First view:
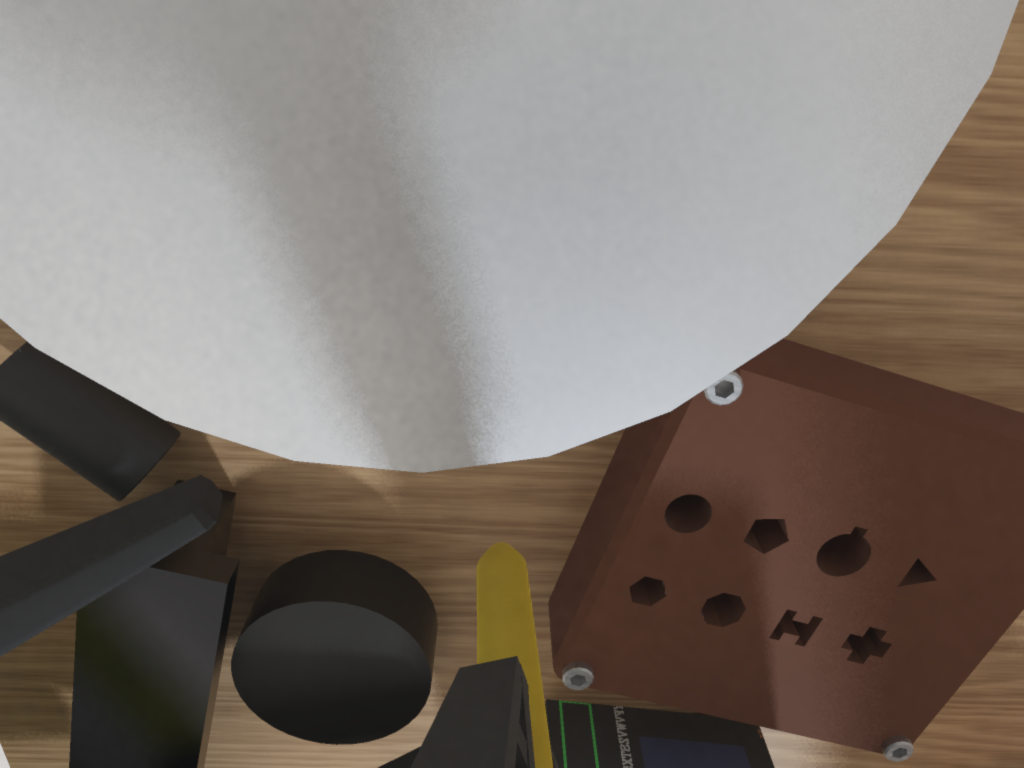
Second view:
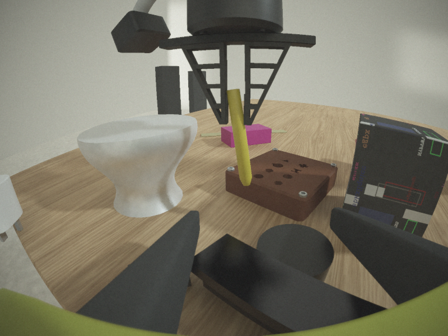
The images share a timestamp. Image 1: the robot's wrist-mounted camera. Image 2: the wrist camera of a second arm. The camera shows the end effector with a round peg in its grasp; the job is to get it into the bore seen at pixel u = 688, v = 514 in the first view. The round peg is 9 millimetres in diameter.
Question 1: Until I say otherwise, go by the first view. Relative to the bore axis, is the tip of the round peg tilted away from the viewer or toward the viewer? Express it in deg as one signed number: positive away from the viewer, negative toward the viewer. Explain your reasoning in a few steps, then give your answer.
Tip at (500, 554)
20 mm back along its center line: (505, 617)
If it were straight, that would be at (500, 635)
The difference has a component of 15.6 px toward the viewer
At about 4.77 px/mm, that's 15.6 / 4.77 = 3.3 mm
Its back end leans asin(3.3 / 20) = 9° that way, so its tip points away from the viewer
So: 9

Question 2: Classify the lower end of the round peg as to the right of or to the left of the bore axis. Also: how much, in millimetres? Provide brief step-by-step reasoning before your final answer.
Tip at (500, 554), bore at (688, 514)
Gap along the axis ≈ 9.1 mm
Pushed straight in, it lands at (501, 524)
Its miss has a component of 186.0 px to the left
Scale that way ≈ 5.13 px/mm
Offset = 186.0 / 5.13 = 36.3 mm
So: left, 36.3 mm

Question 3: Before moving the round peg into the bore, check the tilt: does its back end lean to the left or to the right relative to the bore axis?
right
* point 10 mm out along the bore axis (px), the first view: (700, 546)
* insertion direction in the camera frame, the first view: [-0.01, -0.44, 0.90]
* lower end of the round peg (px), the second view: (246, 184)
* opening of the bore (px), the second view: (258, 176)
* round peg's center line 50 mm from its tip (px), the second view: (237, 115)
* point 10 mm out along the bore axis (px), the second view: (259, 165)
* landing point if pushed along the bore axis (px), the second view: (246, 195)

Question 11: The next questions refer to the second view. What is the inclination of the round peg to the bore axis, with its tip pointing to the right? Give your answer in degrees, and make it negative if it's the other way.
9

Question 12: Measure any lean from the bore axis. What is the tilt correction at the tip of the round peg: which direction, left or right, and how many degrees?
Left, 9°
